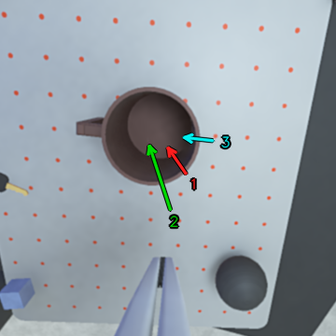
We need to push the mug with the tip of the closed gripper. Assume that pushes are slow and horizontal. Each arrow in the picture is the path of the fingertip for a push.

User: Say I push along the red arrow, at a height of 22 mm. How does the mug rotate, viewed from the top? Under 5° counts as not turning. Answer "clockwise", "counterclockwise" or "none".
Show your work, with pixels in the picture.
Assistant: The push goes from [185, 173] to [168, 148].
In the picture, it goes mostly up.
The center of mass is at [151, 130].
The push's line passes through the center of mass.
Pushing up, through the center of mass, slides it with almost no turn.
Answer: none
